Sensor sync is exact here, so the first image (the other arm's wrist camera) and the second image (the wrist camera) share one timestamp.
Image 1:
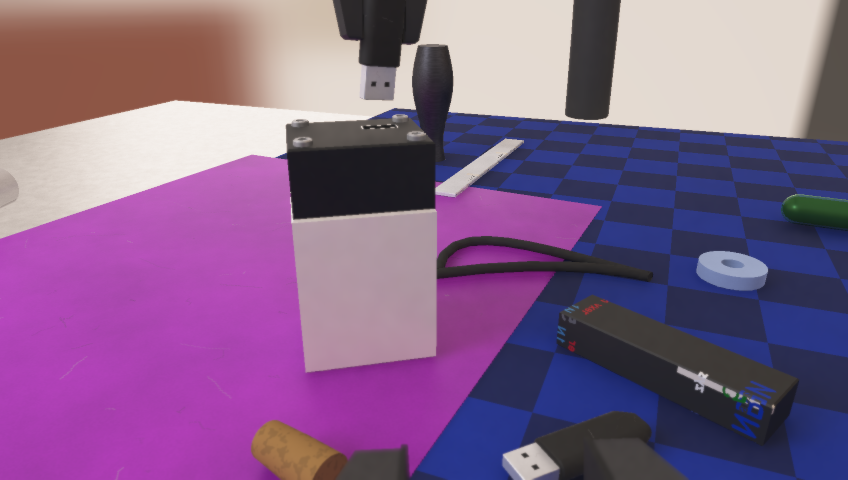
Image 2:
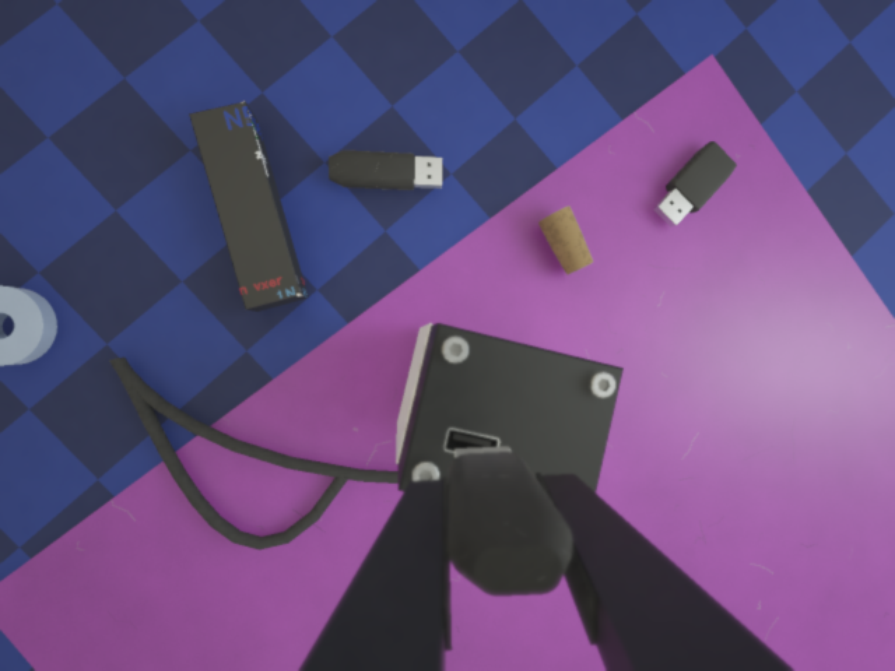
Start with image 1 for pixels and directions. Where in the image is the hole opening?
(379, 126)

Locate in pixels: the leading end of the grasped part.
(376, 99)

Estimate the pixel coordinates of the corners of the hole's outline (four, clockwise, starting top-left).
(361, 126), (395, 124), (397, 127), (363, 129)

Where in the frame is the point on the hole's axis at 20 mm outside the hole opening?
(377, 71)

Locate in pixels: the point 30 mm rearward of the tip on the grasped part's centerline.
(383, 12)

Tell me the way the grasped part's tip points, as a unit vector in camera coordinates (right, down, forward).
[-0.11, 0.93, 0.36]

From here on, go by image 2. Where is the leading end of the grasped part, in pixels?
(482, 457)

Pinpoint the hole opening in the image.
(471, 444)

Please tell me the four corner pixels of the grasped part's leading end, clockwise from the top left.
(455, 448), (509, 446), (510, 466), (456, 469)

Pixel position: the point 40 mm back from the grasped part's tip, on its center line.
(507, 537)

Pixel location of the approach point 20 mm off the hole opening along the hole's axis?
(488, 469)

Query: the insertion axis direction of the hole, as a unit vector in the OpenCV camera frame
[-0.10, 0.01, 1.00]

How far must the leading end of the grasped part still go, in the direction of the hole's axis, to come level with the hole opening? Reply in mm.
10.2 mm

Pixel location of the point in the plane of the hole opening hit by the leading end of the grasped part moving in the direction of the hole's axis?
(474, 446)

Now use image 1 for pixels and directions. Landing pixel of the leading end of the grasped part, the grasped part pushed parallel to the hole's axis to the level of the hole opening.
(377, 126)

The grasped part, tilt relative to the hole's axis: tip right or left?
Left

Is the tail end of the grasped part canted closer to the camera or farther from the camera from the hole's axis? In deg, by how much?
Farther, 1 degree

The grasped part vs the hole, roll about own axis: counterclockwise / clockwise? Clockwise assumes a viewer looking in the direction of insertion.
Counterclockwise

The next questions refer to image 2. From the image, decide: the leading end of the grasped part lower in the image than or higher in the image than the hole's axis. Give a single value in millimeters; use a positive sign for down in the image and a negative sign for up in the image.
0.4
